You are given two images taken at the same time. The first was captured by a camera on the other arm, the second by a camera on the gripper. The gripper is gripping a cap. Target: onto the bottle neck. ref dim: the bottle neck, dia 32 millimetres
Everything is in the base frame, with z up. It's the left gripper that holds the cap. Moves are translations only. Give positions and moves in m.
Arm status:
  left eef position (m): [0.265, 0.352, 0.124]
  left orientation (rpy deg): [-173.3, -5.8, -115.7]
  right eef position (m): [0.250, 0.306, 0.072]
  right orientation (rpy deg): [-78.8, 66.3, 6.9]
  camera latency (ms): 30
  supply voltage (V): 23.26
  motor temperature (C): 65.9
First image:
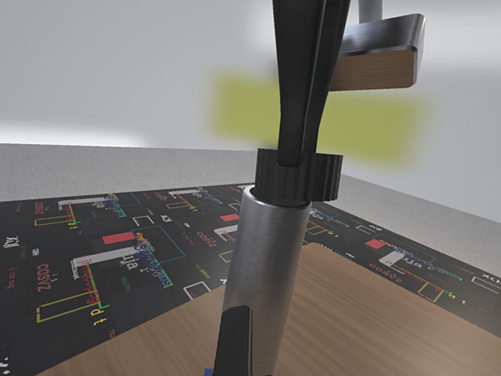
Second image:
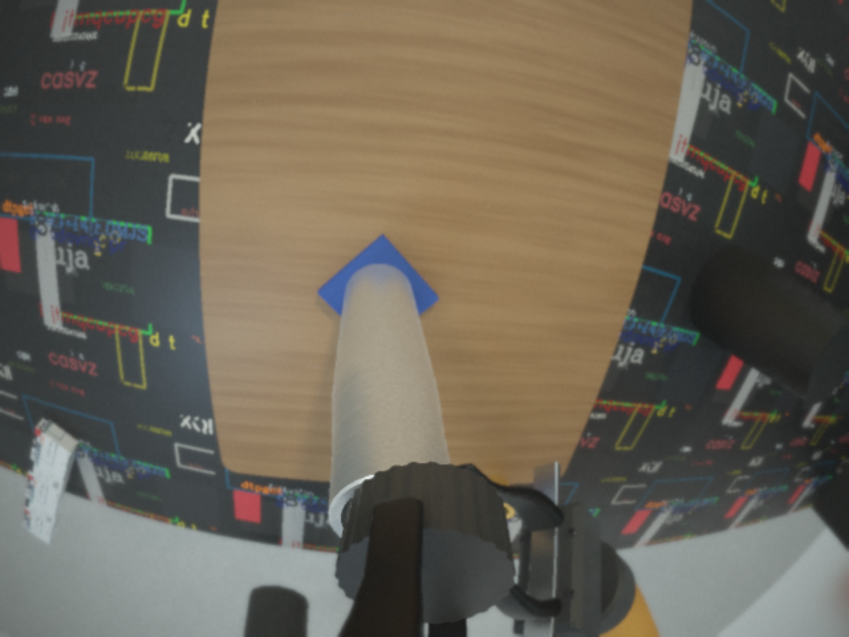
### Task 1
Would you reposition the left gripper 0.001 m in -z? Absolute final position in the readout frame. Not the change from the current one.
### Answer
[0.265, 0.352, 0.123]
